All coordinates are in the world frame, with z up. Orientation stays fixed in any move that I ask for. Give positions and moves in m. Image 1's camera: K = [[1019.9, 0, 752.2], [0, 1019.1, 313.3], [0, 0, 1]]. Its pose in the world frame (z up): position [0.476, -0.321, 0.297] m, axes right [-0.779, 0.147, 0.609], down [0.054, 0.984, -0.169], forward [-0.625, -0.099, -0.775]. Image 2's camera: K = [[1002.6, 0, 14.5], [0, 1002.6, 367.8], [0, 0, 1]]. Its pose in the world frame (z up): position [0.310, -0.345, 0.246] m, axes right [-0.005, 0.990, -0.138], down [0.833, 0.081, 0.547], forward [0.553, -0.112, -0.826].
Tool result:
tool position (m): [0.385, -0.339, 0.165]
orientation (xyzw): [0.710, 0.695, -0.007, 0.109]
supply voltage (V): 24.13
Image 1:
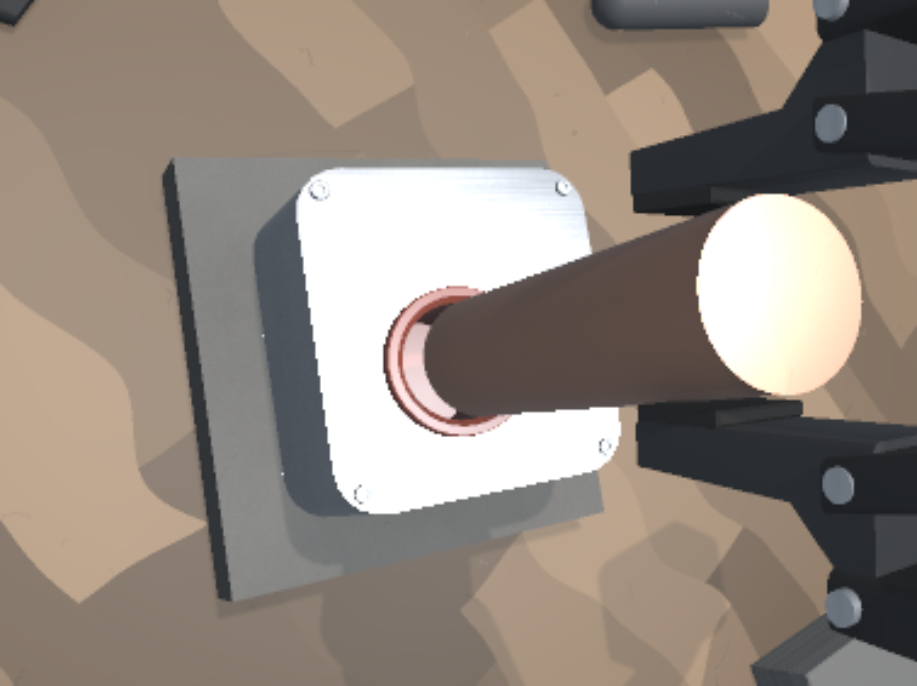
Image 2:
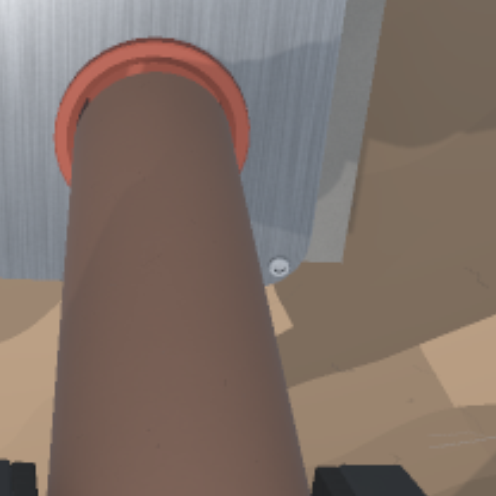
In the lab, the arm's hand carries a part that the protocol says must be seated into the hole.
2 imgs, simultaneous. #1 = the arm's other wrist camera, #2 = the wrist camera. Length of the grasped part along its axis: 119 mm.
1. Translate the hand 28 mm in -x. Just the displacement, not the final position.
[-0.028, 0.000, 0.000]

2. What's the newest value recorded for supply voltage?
24.13 V

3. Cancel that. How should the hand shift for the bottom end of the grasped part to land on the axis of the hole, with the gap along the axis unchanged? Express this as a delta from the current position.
[0.002, 0.000, 0.000]
